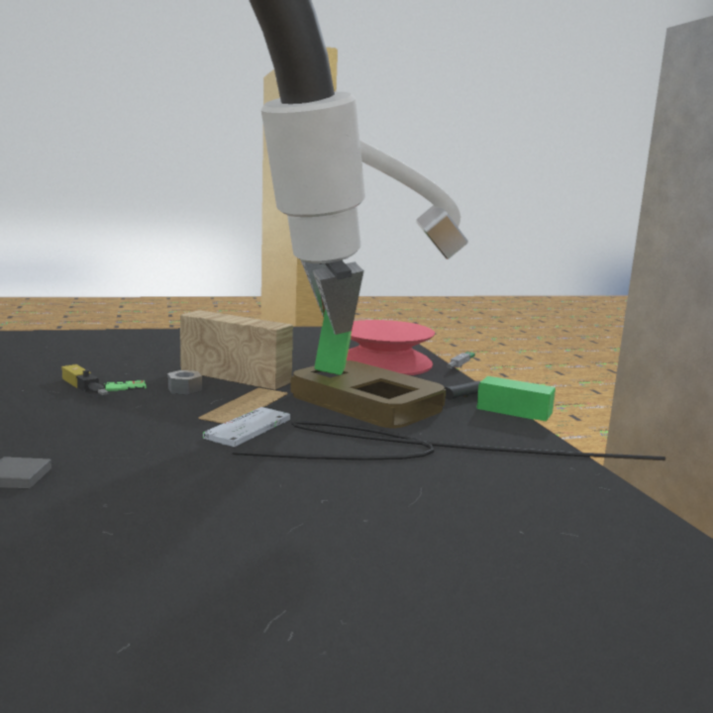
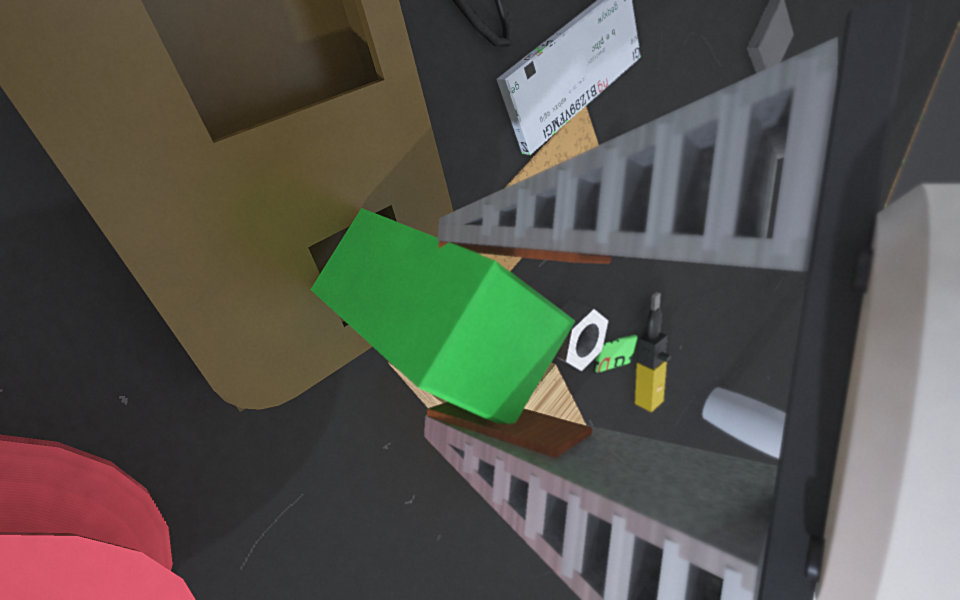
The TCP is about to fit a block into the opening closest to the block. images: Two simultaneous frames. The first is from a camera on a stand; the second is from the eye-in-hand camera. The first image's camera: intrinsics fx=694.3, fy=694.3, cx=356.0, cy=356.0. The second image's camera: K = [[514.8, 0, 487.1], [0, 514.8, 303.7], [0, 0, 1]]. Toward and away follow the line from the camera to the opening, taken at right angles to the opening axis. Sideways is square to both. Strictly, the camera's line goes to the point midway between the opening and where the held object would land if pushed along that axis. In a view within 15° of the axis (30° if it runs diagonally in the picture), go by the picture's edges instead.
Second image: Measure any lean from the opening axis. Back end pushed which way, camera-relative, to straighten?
Away from the camera.
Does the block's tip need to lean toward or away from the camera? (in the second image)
It needs to lean toward the camera.
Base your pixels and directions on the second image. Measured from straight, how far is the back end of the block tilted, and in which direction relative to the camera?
8.0°, toward the camera
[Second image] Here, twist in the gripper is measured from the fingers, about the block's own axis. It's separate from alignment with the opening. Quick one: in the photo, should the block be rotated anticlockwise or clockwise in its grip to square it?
It should be rotated anticlockwise in its grip.
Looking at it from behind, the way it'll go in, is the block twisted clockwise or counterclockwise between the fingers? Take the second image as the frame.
clockwise
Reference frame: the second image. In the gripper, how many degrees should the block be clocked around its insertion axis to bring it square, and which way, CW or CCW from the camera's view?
26.8° CCW
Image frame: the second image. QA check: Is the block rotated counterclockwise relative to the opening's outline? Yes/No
Yes
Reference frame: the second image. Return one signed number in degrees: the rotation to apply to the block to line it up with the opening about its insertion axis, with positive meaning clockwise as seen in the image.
33.6
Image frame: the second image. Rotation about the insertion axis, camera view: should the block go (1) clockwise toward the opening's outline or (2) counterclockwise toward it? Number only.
1
